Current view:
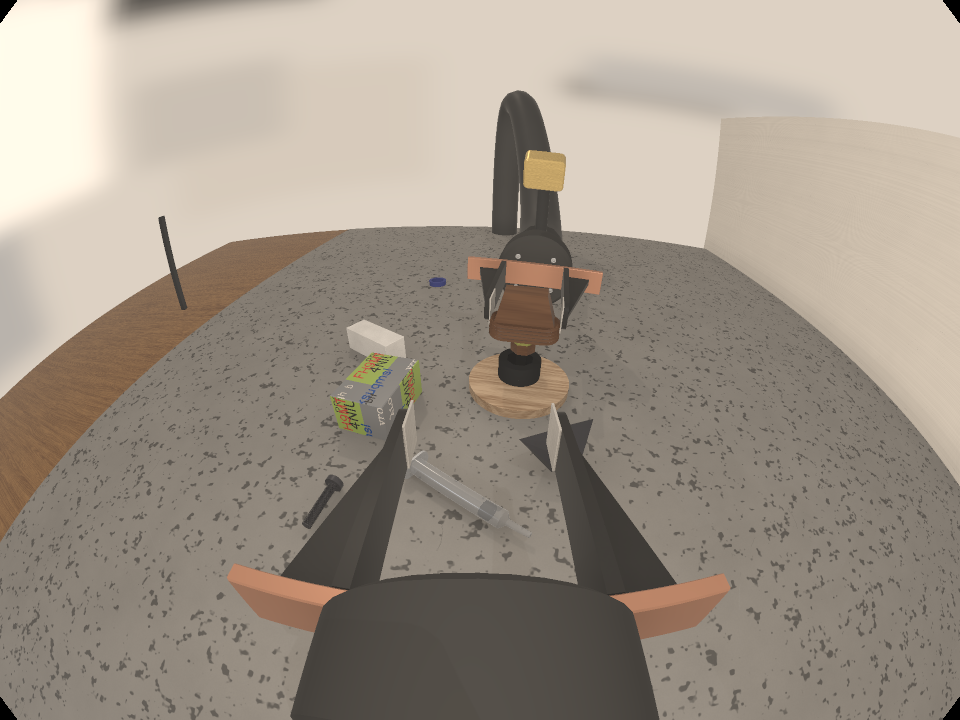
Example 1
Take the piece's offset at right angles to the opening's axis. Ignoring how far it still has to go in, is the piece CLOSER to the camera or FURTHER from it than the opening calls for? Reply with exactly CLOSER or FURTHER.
FURTHER
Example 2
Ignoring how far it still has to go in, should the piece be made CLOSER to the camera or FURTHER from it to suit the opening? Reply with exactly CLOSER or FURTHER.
CLOSER
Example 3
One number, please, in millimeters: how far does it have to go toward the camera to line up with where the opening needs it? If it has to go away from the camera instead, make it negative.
+2.3 mm
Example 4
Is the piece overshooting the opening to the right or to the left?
right
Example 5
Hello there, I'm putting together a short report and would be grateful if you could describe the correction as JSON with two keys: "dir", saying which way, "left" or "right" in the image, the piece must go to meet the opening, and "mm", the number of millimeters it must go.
{"dir": "left", "mm": 1.7}
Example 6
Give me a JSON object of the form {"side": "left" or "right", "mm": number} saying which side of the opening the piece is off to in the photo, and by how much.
{"side": "right", "mm": 1.7}
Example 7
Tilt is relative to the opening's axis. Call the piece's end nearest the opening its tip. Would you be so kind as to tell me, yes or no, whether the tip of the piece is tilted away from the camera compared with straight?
Yes
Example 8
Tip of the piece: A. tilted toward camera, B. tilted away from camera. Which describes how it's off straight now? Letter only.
B
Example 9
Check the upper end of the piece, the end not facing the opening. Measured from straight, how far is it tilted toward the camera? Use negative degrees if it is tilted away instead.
6°
